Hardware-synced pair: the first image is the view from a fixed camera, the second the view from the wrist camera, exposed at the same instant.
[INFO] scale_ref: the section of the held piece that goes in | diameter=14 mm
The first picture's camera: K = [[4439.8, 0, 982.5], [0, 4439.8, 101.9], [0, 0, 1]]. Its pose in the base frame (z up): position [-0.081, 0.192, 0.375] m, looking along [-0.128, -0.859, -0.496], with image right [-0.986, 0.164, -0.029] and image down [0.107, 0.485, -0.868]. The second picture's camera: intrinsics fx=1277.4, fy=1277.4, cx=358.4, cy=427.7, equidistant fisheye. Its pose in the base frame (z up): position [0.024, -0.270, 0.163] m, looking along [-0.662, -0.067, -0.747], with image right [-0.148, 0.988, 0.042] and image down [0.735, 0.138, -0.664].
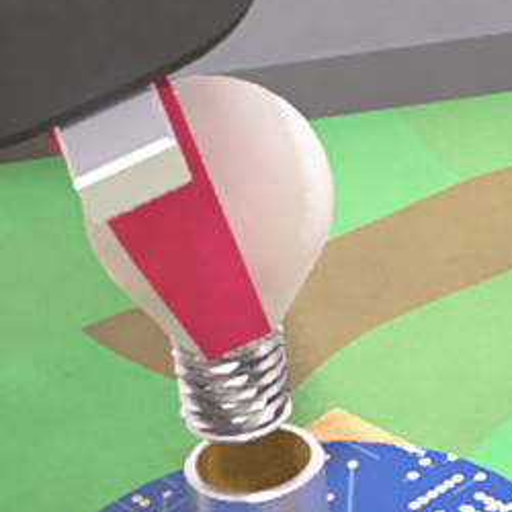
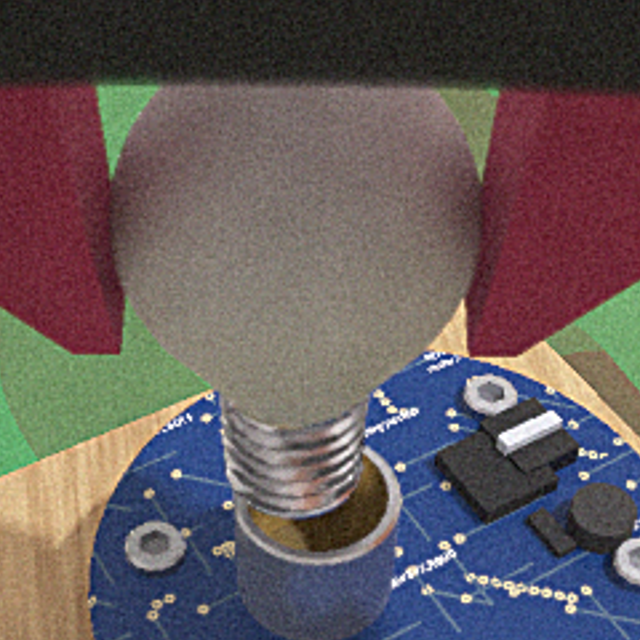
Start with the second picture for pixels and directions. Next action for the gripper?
Move the held piece 2.4 mm right and 1.0 mm away from the camera. Then slide it straight in.
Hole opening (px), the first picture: [253, 459]
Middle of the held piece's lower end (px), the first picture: [237, 415]
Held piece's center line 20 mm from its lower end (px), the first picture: [219, 280]
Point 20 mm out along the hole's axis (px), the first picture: [235, 325]
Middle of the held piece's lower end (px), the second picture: [293, 467]
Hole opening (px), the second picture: [317, 493]
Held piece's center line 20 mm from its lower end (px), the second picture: [294, 320]
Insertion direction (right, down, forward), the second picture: [-0.04, 0.66, 0.75]
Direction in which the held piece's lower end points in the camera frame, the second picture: [-0.04, 0.66, 0.75]
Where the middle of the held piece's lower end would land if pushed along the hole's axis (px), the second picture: [293, 500]
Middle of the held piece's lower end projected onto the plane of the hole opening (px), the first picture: [242, 450]
